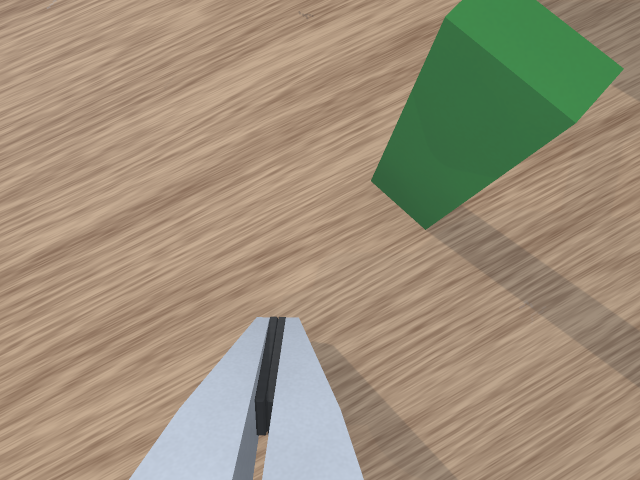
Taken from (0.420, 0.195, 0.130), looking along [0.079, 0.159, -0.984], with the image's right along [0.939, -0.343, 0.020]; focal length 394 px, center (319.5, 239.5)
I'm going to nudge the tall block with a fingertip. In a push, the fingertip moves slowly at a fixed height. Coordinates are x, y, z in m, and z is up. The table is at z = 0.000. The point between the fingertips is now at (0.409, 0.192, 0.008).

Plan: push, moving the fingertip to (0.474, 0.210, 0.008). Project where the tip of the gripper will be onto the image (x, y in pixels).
(451, 206)

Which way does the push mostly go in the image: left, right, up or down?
right

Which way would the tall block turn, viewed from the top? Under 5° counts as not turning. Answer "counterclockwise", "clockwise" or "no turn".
counterclockwise

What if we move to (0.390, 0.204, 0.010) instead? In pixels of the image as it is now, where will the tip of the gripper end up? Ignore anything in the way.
(205, 315)
